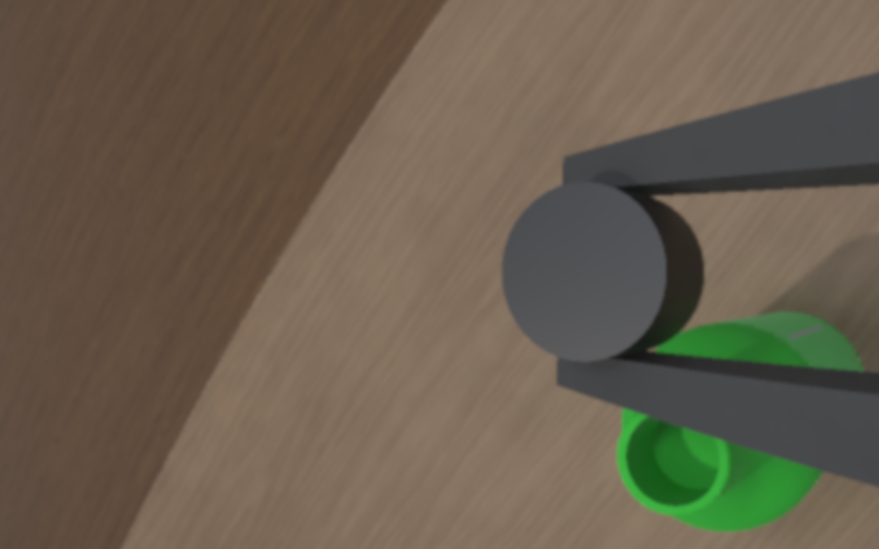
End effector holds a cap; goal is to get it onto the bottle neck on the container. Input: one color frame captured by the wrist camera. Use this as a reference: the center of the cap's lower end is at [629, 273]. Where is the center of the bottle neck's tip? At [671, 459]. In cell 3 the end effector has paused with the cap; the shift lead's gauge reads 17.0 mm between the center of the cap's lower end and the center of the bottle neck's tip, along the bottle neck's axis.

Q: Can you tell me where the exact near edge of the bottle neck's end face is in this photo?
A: [725, 446]

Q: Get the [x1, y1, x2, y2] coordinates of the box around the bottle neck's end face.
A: [618, 403, 727, 514]

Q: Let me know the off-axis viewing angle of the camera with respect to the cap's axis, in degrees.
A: 20

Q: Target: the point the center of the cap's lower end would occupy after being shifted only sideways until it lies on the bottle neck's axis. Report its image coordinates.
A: [641, 476]

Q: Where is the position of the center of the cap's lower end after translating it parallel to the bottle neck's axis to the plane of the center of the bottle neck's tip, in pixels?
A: [661, 273]
